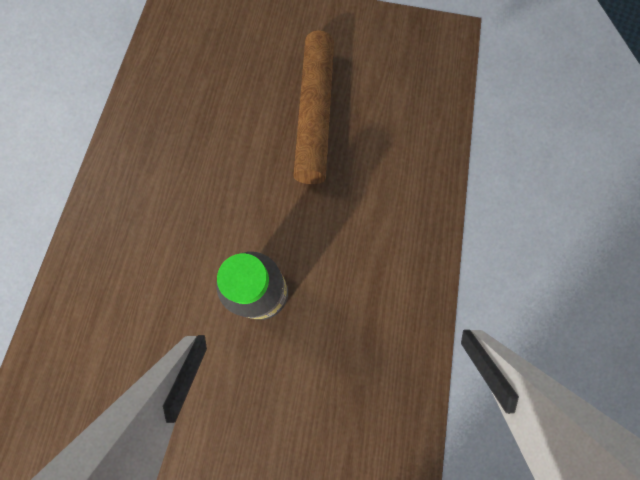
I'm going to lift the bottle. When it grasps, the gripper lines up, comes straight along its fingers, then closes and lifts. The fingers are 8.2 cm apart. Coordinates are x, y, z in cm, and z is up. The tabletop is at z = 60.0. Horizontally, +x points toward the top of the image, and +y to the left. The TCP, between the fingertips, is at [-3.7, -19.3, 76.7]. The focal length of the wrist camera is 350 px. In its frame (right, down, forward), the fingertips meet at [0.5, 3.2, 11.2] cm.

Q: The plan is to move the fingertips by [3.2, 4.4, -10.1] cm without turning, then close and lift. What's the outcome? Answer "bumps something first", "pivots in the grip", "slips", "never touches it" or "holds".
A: holds
